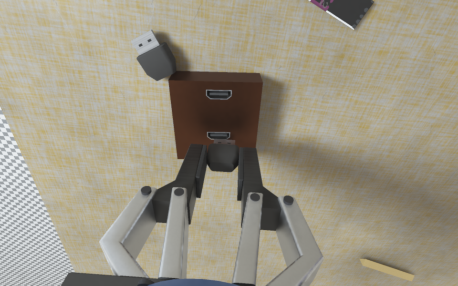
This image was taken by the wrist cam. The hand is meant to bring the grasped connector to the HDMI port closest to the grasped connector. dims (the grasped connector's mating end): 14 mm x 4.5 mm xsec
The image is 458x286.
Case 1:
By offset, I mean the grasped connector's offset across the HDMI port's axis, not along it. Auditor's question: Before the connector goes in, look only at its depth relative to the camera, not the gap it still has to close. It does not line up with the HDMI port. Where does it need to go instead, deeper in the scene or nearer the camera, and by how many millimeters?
Nearer the camera, 2.9 mm
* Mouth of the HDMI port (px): (218, 135)
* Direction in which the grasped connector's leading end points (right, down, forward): [0.05, -0.57, 0.82]
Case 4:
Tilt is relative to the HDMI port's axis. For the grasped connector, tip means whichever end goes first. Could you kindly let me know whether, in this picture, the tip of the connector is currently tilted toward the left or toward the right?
The tip is tilted toward the right.
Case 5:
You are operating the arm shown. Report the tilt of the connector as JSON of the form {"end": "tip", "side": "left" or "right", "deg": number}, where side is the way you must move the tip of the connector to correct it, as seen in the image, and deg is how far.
{"end": "tip", "side": "left", "deg": 3.4}
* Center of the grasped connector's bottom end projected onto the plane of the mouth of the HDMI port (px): (224, 139)
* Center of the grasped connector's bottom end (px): (224, 142)
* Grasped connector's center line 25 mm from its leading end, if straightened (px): (224, 165)
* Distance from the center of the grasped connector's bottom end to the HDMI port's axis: 5.1 mm
